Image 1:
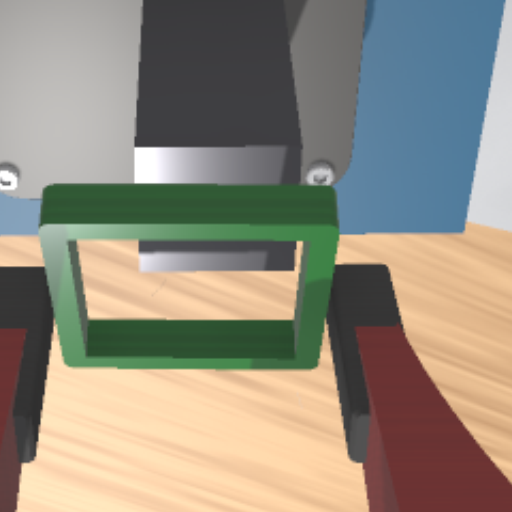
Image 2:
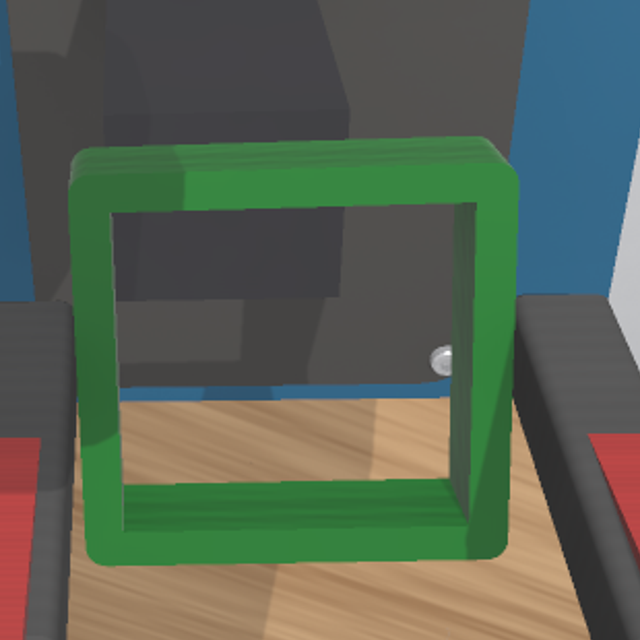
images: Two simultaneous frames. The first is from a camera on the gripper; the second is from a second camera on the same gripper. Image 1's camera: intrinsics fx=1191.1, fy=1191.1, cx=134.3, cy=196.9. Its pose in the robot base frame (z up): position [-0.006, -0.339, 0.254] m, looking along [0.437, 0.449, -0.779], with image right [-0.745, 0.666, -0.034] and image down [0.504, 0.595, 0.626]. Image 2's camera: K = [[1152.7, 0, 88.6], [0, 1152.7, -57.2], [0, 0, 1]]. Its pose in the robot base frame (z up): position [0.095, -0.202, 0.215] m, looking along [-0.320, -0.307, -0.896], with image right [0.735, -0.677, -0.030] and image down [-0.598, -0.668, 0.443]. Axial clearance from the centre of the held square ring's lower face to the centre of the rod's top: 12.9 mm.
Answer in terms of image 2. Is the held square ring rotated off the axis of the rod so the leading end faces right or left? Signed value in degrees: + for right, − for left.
-2
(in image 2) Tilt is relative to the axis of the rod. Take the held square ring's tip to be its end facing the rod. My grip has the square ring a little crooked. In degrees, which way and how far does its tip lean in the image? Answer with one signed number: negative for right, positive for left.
2°
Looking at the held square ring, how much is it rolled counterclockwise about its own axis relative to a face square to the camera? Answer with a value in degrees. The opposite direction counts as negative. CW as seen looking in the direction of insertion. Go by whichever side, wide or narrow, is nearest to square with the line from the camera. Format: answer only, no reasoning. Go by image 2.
-13
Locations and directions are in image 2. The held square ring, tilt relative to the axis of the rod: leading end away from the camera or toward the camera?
Away
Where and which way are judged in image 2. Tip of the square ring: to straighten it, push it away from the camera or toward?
Toward
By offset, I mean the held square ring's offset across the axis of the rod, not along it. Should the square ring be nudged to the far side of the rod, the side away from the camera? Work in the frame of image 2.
No
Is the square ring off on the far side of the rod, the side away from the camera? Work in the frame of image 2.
Yes
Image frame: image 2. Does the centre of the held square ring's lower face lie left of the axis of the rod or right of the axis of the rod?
Right
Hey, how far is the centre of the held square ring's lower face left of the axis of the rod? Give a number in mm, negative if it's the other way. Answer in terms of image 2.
-3.4
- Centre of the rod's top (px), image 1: [217, 211]
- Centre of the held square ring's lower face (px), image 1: [189, 263]
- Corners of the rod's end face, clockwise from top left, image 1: [134, 147], [302, 146], [294, 271], [139, 271]
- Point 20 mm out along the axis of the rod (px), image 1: [220, 317]
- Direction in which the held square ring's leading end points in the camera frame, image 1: [0.04, -0.81, 0.59]
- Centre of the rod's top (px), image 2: [225, 210]
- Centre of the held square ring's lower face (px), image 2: [283, 333]
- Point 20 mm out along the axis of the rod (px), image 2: [245, 381]
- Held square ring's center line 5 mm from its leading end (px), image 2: [292, 367]
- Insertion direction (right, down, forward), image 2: [0.03, -0.44, 0.90]
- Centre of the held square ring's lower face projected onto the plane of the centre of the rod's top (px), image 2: [266, 229]
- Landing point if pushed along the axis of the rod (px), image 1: [189, 198]
